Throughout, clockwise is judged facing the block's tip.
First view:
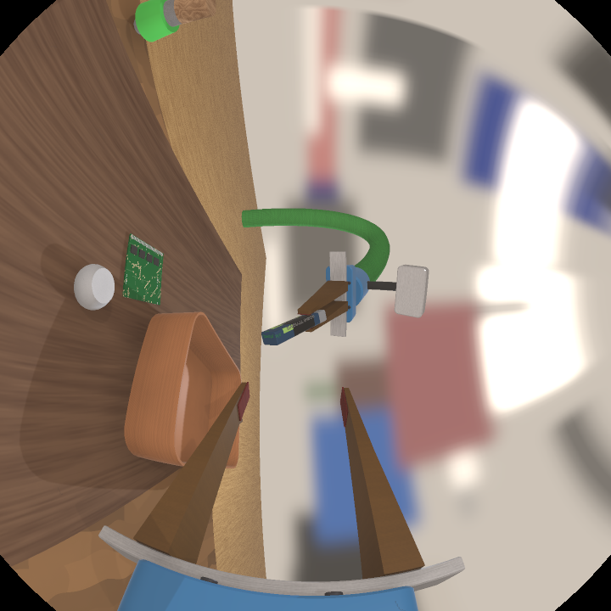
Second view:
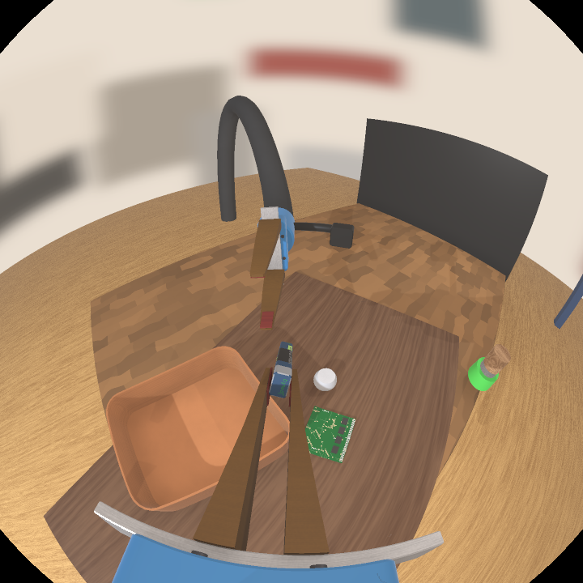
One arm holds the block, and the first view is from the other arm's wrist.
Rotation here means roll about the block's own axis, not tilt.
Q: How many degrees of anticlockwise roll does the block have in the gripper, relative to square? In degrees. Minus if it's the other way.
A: 12
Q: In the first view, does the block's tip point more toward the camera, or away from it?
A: Toward
